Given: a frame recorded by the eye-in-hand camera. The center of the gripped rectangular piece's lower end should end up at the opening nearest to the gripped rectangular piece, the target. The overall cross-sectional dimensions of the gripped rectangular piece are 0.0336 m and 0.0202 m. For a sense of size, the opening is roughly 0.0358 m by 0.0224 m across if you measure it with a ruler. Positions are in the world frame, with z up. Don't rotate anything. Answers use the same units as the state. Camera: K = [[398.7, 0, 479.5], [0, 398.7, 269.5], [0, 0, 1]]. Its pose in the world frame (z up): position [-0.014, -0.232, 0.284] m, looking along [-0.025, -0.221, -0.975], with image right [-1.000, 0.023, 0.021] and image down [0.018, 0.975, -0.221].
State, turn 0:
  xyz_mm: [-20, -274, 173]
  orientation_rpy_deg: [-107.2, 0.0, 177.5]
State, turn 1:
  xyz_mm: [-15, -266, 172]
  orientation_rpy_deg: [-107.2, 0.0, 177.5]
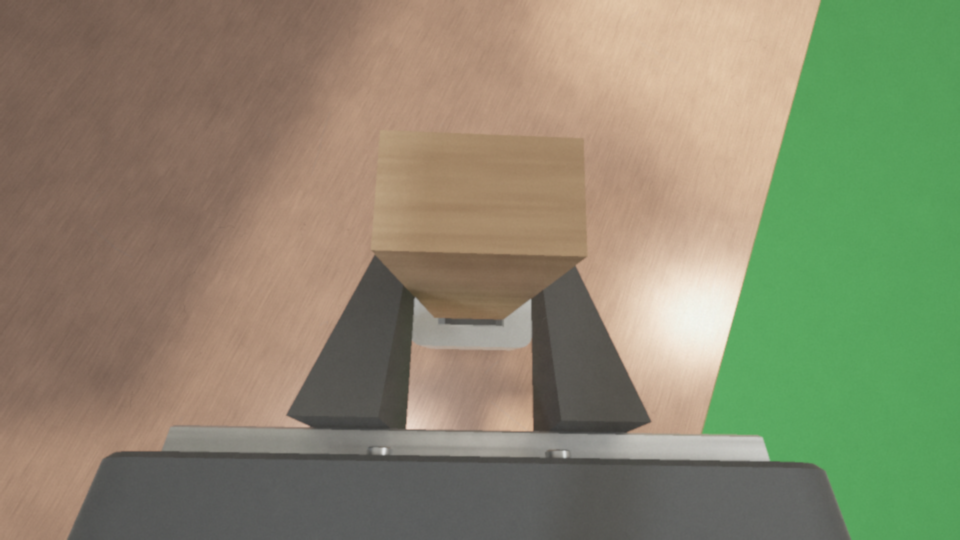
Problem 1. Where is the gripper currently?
[-15, -266, 172]

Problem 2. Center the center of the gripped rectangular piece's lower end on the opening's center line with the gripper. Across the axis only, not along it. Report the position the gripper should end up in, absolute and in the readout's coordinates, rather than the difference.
[-15, -267, 172]

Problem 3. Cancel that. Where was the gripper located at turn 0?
[-20, -274, 173]
